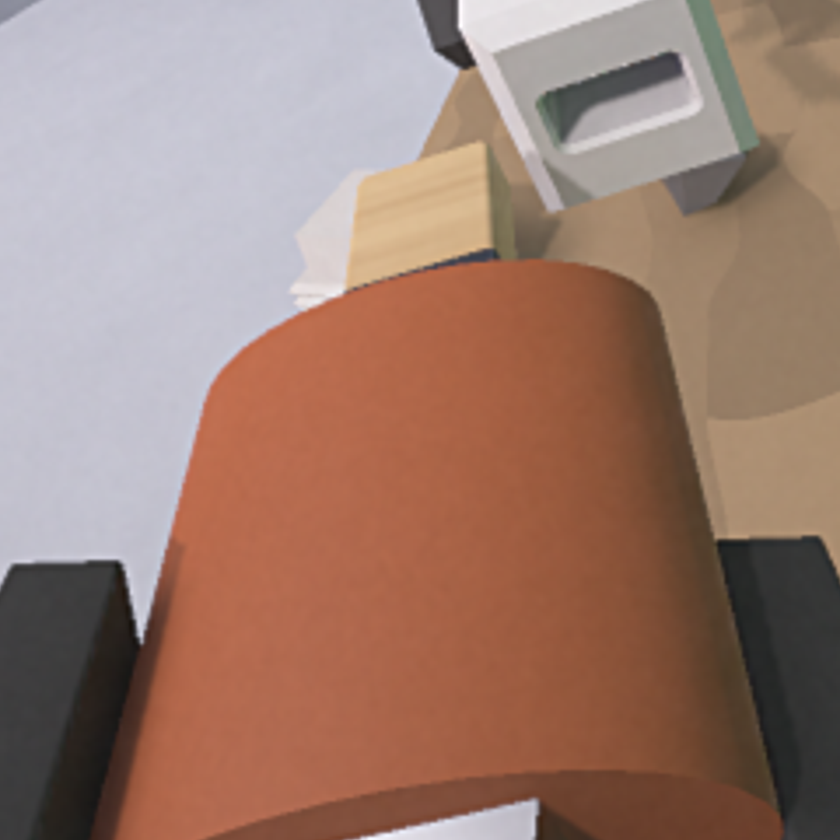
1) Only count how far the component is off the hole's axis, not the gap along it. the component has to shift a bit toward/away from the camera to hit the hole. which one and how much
toward, 4.6 mm
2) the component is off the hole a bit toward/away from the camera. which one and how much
away, 4.6 mm
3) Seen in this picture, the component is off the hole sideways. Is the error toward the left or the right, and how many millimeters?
Toward the left, 19.9 mm
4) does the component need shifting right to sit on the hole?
yes
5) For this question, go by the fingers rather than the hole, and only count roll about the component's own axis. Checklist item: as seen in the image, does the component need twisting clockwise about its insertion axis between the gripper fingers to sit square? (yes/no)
Yes
